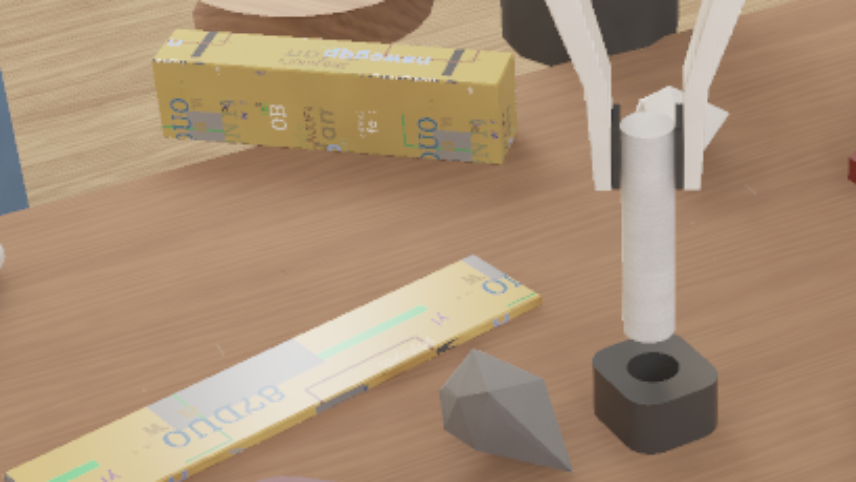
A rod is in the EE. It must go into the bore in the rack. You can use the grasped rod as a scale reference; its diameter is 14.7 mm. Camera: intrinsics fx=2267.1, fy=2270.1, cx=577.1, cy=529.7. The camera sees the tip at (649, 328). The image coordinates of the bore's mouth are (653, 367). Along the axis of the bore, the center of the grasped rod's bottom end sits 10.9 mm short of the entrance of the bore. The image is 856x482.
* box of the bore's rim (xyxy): [626, 352, 679, 382]
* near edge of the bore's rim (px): (653, 382)
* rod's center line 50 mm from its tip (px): (647, 172)
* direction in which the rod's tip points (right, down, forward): [0.03, 0.79, 0.62]
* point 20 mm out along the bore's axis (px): (652, 307)
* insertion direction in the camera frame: [0.03, 0.78, 0.62]
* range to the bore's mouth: 64.8 cm
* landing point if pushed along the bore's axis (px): (649, 360)
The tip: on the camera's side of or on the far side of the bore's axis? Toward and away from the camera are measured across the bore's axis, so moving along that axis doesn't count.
far side
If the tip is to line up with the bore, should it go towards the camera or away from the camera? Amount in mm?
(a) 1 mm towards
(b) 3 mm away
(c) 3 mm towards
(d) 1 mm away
c
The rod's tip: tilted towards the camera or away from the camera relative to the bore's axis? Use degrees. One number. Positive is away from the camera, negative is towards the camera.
0
